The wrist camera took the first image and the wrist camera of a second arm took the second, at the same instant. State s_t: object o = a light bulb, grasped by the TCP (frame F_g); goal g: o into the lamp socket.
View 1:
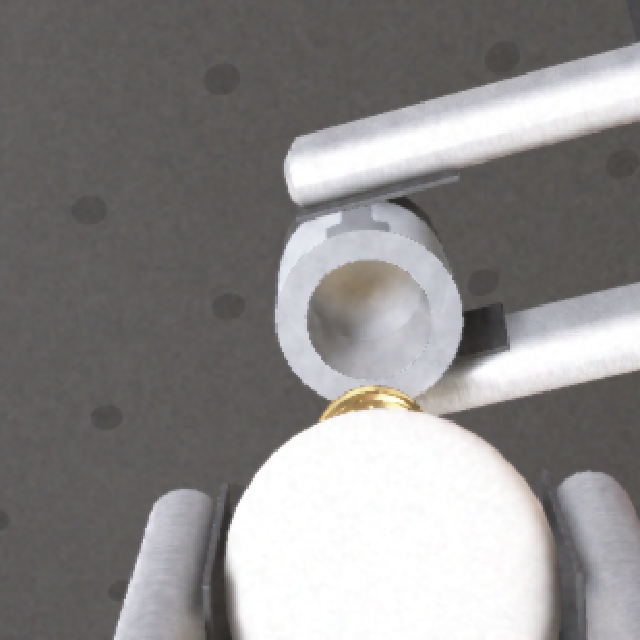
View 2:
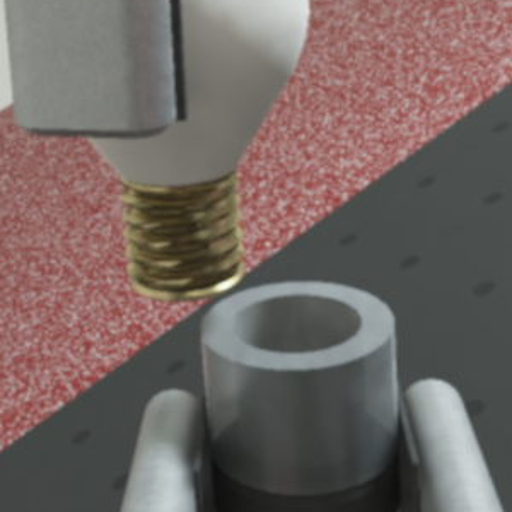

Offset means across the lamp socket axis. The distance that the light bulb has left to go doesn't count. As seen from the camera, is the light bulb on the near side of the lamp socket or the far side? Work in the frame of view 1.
far
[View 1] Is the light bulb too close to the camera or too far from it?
Too far
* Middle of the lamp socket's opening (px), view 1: [368, 320]
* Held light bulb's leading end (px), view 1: [375, 438]
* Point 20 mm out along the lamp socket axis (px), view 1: [376, 383]
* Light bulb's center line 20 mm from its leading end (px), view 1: [383, 519]
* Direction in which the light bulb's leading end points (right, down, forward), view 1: [0.07, -0.16, 0.98]
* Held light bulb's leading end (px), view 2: [187, 278]
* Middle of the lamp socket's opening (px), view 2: [296, 322]
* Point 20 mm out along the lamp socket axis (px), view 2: [286, 156]
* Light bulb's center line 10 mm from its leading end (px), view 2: [180, 197]
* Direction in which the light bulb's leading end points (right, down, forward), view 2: [0.07, 0.97, 0.23]
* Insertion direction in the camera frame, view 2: [0.07, 0.97, 0.23]
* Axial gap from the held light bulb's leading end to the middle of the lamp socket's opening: 5 mm
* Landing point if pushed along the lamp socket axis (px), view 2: [190, 315]
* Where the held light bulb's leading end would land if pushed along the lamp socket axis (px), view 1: [373, 422]
